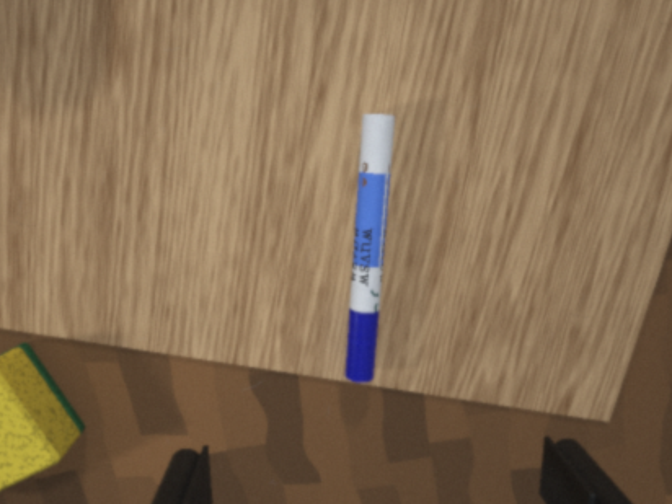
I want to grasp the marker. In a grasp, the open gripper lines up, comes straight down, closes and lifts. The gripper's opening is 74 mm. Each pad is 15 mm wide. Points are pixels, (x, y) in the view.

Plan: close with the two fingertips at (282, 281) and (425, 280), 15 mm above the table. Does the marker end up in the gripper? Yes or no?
No
